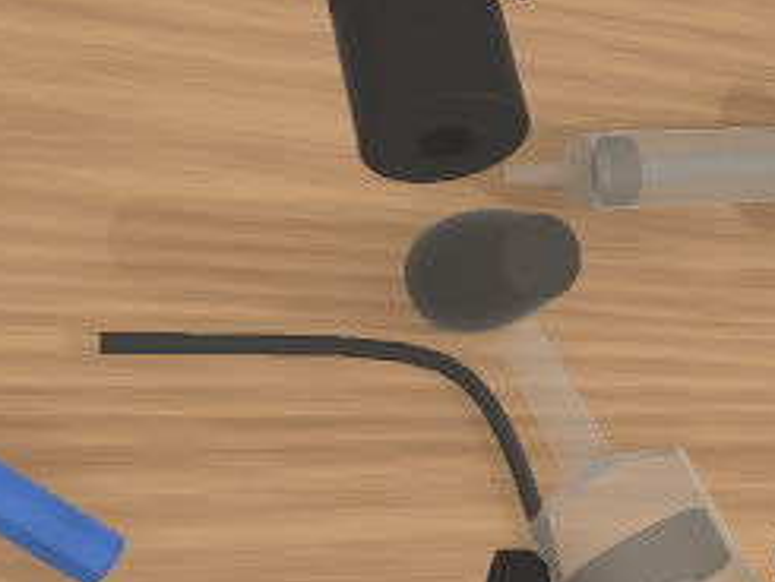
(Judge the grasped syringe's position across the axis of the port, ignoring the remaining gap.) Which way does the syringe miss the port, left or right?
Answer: right
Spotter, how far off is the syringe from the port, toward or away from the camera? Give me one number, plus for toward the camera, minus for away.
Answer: +4 mm
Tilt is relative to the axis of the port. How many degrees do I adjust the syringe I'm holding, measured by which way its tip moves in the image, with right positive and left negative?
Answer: 14°
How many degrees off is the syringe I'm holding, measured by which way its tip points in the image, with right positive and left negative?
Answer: -14°
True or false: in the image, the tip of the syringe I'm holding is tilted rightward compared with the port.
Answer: False
